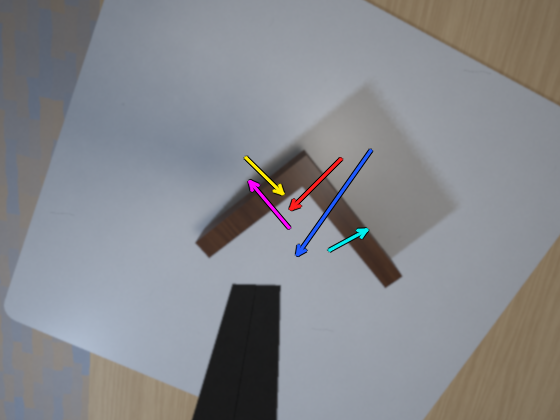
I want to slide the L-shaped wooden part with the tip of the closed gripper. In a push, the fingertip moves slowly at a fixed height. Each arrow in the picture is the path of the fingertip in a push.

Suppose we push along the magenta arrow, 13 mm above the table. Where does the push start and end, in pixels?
From (288, 227) to (250, 181)

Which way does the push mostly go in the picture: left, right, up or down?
up

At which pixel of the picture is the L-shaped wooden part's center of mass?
(303, 214)

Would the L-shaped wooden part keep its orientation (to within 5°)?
No
